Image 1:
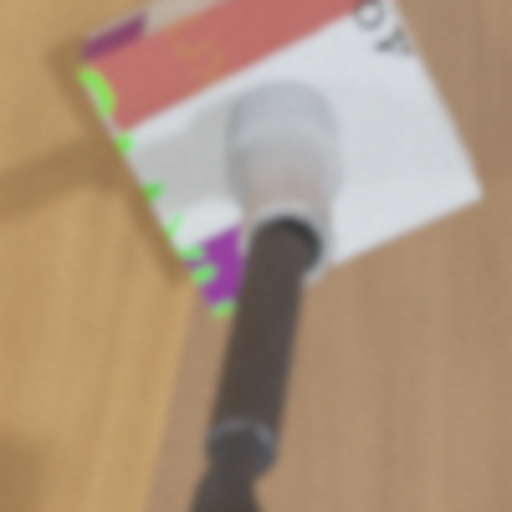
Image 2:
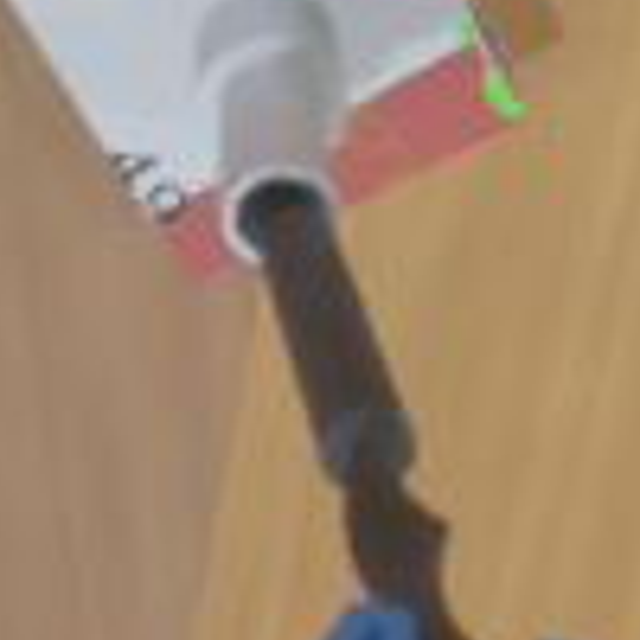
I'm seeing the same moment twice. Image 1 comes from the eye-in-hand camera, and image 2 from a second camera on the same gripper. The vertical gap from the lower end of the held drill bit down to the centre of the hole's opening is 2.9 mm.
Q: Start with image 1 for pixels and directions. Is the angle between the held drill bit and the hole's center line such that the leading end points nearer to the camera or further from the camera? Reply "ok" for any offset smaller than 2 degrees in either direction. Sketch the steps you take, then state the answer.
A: If it were straight, the held drill bit would be seen about 24° from end-on
It's seen about 28° from end-on
Its rear end leans 28 - 24 = 4° further from the camera, so its leading end points nearer to the camera
So: nearer
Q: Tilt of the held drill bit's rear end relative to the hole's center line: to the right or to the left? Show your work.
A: Leading end at (277, 253)
30 mm back along its center line: (248, 408)
If it were straight, that would be at (282, 387)
The difference has a component of 34.1 px to the left
At about 11.06 px/mm, that's 34.1 / 11.06 = 3.1 mm
Its rear end leans asin(3.1 / 30) = 6° that way, so its leading end points to the right
So: left
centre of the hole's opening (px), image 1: (288, 248)
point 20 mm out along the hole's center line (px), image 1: (292, 331)
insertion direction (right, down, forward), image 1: [0.09, -0.35, 0.93]
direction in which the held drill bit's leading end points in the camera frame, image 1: [0.19, -0.41, 0.89]
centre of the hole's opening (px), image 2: (278, 217)
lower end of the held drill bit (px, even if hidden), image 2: (295, 240)
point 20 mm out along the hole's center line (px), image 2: (287, 337)
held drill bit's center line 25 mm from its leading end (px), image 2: (341, 373)
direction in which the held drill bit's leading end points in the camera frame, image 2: [-0.13, -0.30, 0.94]
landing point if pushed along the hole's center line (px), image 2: (293, 224)
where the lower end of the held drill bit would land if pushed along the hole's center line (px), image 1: (277, 241)
